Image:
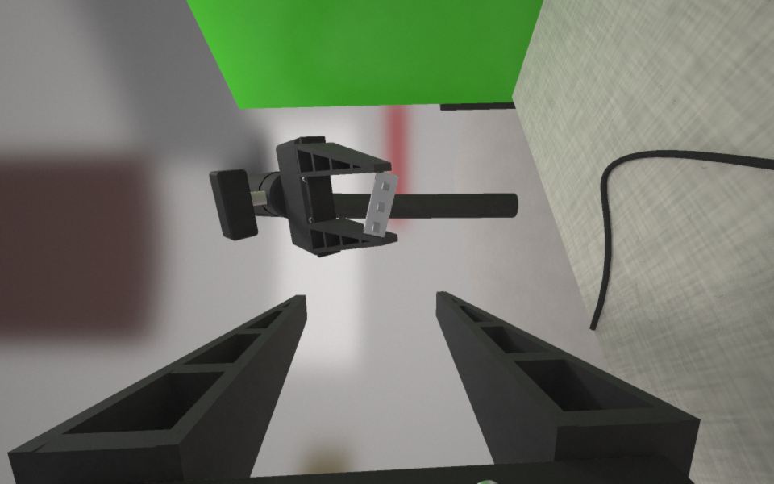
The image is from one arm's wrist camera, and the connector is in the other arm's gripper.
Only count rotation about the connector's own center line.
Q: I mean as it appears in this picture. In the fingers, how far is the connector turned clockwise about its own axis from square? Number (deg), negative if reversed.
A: 19

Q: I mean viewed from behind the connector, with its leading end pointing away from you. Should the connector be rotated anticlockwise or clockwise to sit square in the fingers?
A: Clockwise

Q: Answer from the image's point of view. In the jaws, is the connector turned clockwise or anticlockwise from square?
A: Clockwise
